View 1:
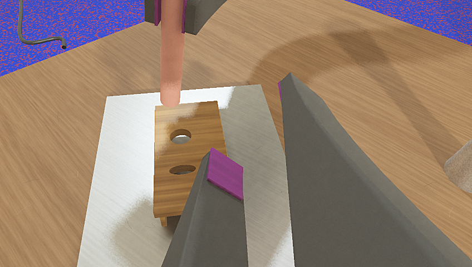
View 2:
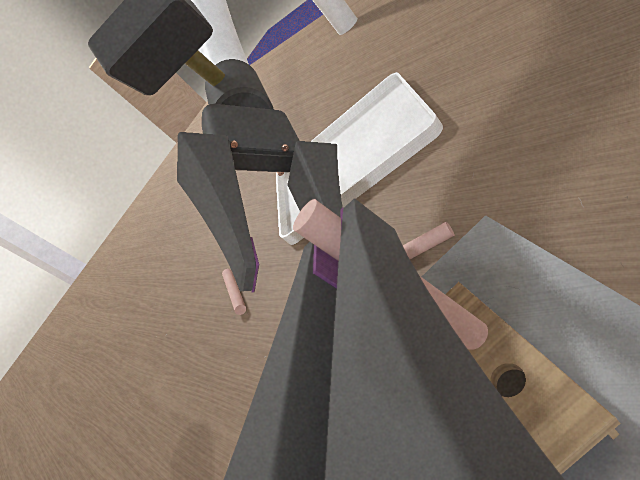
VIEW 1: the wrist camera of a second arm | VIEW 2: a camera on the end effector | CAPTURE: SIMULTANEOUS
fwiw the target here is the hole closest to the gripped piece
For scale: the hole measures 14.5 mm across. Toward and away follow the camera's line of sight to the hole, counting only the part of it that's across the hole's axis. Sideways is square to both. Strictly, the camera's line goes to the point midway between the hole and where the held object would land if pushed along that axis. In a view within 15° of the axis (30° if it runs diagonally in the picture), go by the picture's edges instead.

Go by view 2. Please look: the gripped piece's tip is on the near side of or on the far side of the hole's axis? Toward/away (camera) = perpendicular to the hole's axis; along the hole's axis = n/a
Far side
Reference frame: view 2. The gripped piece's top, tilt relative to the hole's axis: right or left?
Left
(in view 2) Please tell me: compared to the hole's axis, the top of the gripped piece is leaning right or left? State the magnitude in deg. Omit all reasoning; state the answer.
Left, 8°
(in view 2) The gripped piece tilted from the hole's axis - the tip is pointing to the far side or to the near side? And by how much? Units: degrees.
Near side, 9°
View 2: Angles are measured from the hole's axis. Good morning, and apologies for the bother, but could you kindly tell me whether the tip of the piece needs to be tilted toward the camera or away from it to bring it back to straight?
Away
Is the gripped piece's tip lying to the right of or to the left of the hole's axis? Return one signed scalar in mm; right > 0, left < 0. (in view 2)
3.2
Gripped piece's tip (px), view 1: (170, 100)
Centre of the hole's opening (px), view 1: (180, 136)
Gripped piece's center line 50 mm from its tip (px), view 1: (173, 31)
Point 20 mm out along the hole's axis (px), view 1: (177, 114)
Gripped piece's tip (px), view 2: (474, 335)
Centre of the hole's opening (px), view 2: (507, 379)
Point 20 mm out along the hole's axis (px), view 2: (486, 359)
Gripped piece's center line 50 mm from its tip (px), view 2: (379, 267)
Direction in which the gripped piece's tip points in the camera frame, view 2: [0.77, 0.53, 0.36]
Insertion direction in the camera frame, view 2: [0.64, 0.57, 0.51]
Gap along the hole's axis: 33.2 mm
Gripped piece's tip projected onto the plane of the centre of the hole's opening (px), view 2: (510, 371)
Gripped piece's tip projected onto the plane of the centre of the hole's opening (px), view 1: (175, 138)
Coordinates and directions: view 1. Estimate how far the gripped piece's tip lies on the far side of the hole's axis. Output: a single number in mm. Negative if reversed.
-1.6
